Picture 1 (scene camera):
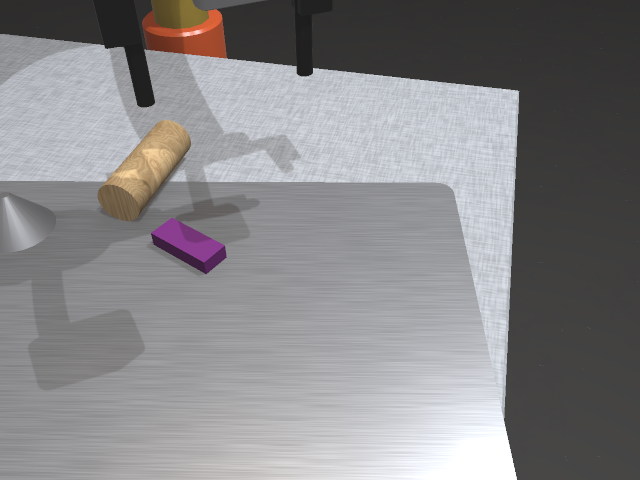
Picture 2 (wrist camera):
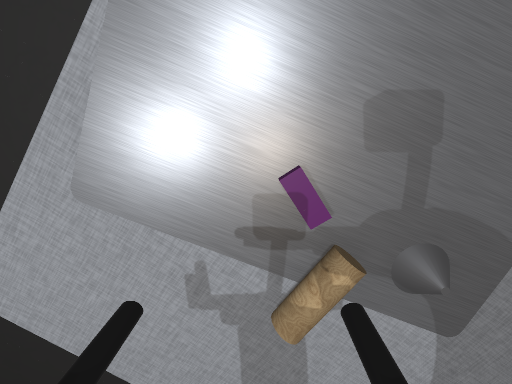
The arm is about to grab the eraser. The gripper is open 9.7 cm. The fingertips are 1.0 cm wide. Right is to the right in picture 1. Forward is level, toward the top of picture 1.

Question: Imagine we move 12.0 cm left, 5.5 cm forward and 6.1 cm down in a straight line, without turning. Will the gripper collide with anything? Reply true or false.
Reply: false
